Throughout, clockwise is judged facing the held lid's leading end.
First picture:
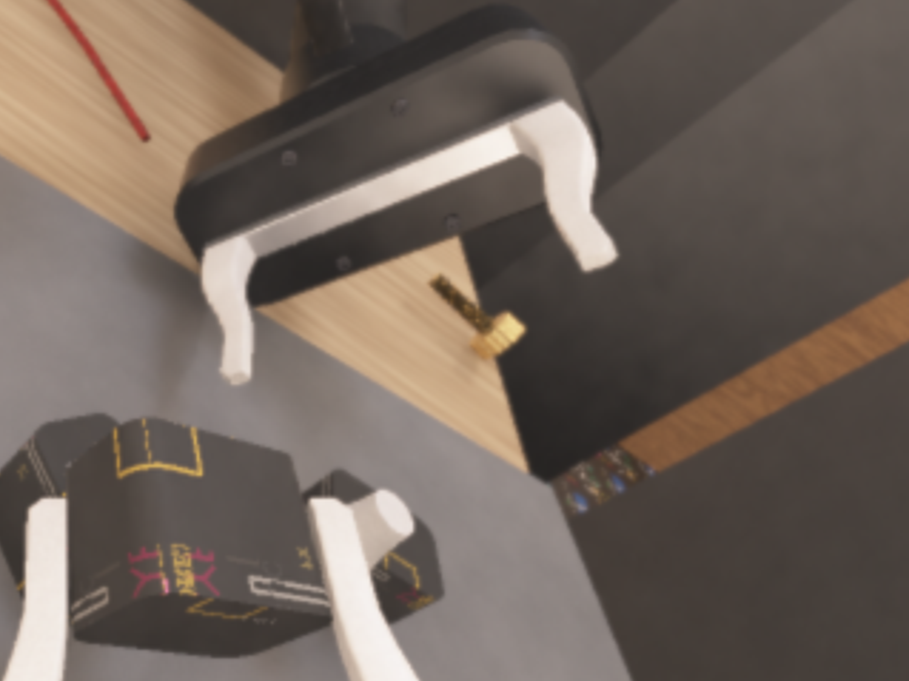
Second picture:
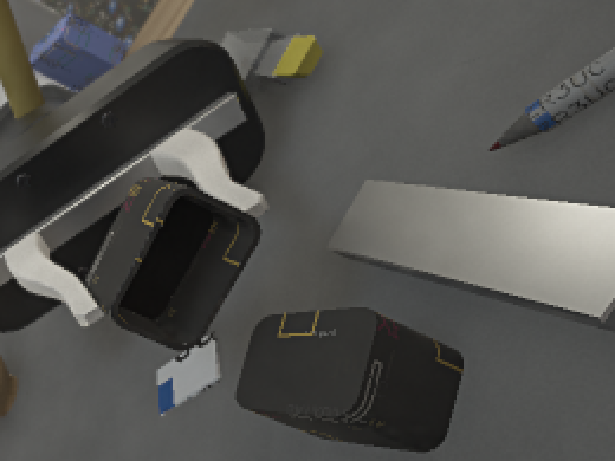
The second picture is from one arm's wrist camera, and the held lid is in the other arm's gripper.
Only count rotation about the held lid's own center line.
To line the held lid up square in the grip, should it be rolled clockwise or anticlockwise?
Clockwise
